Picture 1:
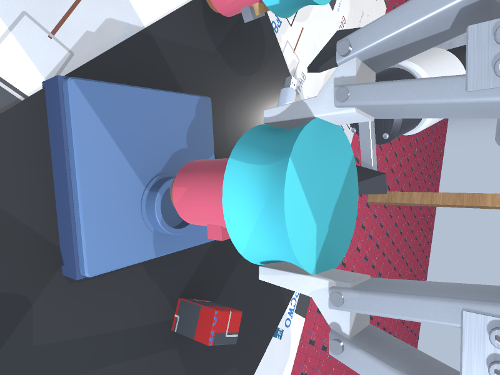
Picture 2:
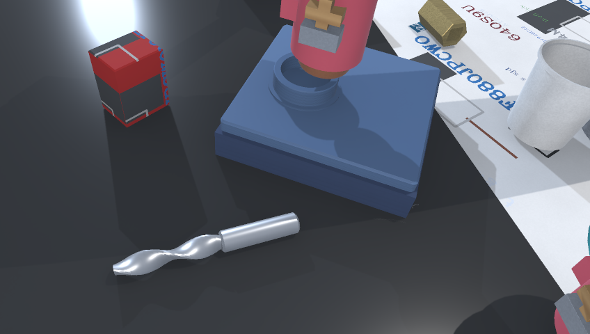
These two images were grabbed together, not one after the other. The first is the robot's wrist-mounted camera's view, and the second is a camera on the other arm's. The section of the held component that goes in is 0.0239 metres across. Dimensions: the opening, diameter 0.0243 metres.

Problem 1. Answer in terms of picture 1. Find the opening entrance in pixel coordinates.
[179, 205]
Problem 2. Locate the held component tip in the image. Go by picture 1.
[188, 192]
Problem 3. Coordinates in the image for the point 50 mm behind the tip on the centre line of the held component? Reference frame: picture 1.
[267, 194]
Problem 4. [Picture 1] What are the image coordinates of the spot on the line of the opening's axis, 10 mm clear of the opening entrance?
[192, 206]
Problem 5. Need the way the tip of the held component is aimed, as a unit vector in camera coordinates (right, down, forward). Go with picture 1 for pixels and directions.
[-0.78, -0.01, 0.63]
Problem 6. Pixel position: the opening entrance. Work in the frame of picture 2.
[306, 70]
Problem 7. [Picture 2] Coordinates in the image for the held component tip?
[324, 62]
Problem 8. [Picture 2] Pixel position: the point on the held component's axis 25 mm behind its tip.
[333, 12]
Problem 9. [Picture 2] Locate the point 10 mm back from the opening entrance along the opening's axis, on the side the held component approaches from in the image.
[309, 52]
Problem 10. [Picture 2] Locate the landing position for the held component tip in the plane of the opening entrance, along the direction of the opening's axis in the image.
[321, 75]
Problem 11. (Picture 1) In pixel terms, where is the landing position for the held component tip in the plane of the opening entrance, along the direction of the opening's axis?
[179, 191]
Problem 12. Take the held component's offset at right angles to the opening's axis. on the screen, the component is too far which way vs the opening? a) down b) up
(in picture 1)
b
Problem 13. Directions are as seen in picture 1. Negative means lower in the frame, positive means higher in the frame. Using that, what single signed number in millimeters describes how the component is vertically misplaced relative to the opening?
+7.2 mm
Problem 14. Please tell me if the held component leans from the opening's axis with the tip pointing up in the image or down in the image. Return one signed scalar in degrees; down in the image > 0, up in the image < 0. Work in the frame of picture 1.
0
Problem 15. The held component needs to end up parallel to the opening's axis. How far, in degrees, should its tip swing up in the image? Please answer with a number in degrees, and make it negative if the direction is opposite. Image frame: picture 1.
0
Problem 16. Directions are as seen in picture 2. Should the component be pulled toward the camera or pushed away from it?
pushed
